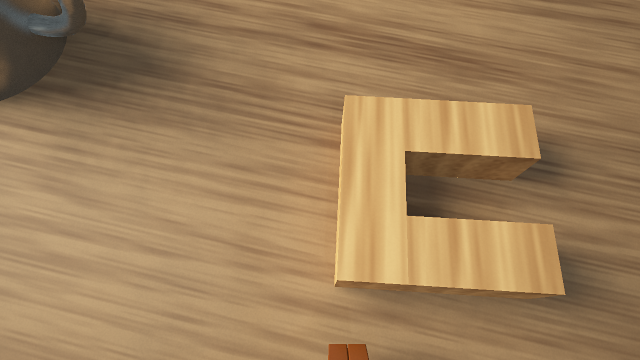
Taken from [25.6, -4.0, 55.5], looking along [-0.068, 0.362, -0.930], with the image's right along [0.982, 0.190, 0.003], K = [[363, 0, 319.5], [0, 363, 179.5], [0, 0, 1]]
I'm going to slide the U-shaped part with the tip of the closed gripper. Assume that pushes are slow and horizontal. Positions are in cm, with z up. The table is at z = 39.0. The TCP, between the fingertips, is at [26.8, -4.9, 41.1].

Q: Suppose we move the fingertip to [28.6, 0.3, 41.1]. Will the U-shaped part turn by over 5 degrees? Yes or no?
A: No

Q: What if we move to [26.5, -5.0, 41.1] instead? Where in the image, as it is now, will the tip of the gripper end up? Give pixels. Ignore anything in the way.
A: [337, 359]

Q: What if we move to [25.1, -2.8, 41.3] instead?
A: [311, 288]

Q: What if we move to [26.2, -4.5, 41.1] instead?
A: [333, 344]
